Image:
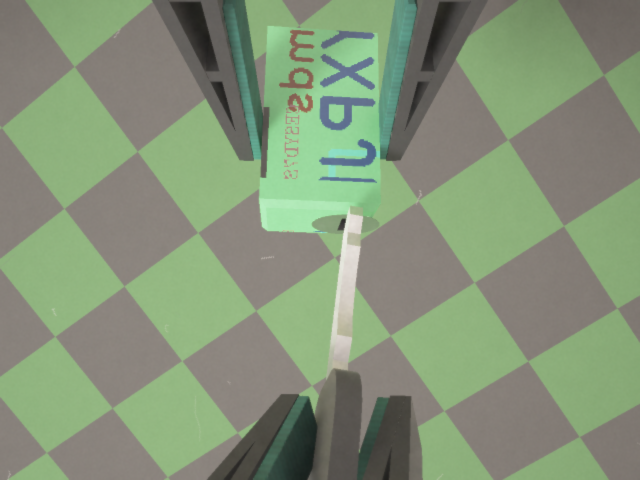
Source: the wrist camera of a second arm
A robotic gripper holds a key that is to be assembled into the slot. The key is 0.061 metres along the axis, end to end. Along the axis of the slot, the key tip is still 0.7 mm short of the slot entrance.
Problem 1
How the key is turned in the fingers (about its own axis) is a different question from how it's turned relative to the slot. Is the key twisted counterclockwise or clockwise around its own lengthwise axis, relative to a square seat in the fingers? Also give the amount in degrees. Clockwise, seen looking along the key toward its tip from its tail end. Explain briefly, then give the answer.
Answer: Across its tip, its midline runs from (348, 209) to (361, 211)
Square in the fingers, that would run from (349, 211) to (361, 209)
So it's rolled about 29° clockwise
Answer: clockwise, 29°

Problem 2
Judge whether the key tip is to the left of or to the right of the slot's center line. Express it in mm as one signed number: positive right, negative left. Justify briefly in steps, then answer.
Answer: Tip at (355, 210), slot at (345, 224)
Gap along the axis ≈ 0.7 mm
Pushed straight in, it lands at (355, 207)
Its miss has a component of 9.7 px right
Scale that way ≈ 4.92 px/mm
Offset = 9.7 / 4.92 = 2.0 mm
Answer: +2.0

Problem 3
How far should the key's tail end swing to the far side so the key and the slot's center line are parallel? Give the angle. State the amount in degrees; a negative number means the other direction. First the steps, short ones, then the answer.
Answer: If it were straight, the key would be seen about 71° from end-on
It's seen about 54° from end-on
Its tail end leans 71 - 54 = 17° to the near side, so its tip points to the far side
Answer: +17

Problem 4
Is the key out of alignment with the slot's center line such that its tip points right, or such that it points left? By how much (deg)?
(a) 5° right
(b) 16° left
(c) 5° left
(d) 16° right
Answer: a

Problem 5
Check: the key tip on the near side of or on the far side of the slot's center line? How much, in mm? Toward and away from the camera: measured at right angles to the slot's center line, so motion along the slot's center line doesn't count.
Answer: near side, 11.7 mm

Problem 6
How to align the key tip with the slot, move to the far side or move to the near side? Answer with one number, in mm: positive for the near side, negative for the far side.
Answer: -11.7
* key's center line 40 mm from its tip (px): (331, 426)
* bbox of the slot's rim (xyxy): [336, 218, 354, 230]
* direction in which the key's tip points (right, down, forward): [0.12, -0.83, 0.54]
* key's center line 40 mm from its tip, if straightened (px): (356, 432)
